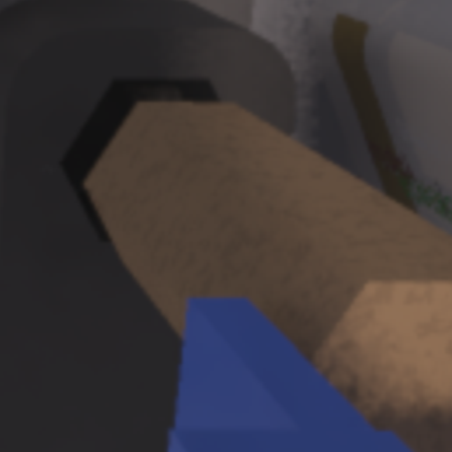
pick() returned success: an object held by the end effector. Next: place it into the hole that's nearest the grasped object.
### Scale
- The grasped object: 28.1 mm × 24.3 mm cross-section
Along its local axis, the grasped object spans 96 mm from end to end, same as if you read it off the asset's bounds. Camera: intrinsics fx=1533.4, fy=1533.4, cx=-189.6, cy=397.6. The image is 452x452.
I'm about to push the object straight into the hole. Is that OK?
Yes. It's lined up and straight, so guide it straight in.
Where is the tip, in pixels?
[177, 184]
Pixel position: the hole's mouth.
[154, 162]
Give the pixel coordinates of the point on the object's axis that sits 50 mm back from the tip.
[276, 274]
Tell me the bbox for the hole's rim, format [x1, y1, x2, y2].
[64, 78, 243, 242]
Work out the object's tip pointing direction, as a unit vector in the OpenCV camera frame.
[-0.01, -0.34, 0.94]
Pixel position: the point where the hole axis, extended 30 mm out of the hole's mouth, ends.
[207, 211]
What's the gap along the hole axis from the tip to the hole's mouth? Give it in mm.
14 mm
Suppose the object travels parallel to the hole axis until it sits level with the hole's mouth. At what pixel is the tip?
[154, 162]
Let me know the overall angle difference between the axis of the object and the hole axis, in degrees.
2°
